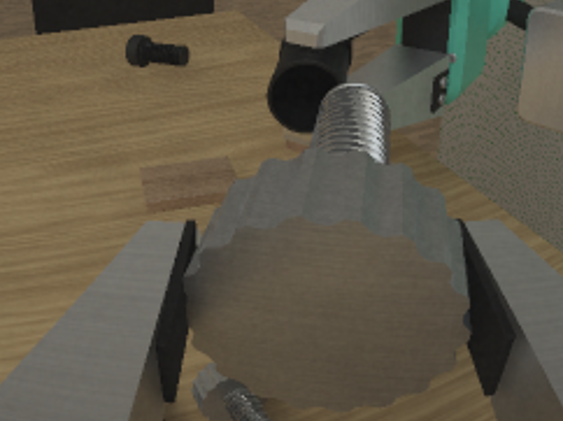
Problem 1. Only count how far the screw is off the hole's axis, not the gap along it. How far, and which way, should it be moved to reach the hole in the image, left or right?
14.3 mm left
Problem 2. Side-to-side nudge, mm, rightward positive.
-14.3 mm
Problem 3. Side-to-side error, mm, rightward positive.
14.3 mm
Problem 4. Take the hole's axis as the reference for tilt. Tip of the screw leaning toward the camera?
Yes
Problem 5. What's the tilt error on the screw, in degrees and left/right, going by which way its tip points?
3° right
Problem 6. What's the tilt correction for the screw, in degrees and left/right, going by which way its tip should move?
3° left
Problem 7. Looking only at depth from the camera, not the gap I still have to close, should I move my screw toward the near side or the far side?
Toward the far side.
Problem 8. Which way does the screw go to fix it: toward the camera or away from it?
Away from the camera, 2.2 mm.
